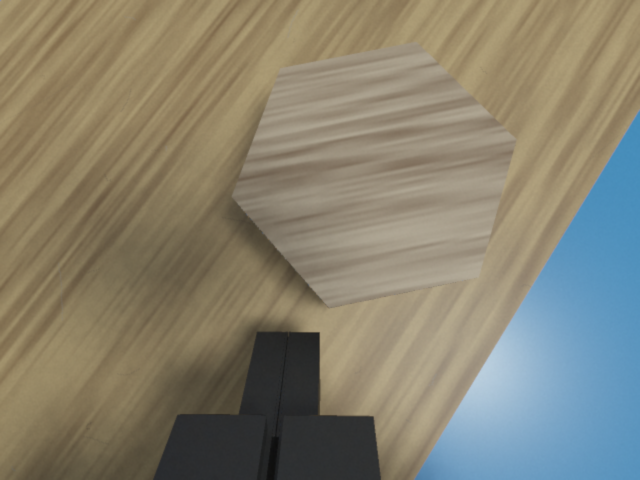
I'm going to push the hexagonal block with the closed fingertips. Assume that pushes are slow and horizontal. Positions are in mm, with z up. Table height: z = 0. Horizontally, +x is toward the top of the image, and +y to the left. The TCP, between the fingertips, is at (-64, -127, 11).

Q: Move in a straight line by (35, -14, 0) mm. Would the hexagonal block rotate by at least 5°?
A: No

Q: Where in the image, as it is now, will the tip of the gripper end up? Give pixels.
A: (341, 238)

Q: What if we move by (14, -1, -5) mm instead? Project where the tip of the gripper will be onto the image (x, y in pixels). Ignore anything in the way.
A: (295, 313)

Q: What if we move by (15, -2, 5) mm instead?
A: (297, 308)

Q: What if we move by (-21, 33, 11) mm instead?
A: (151, 460)
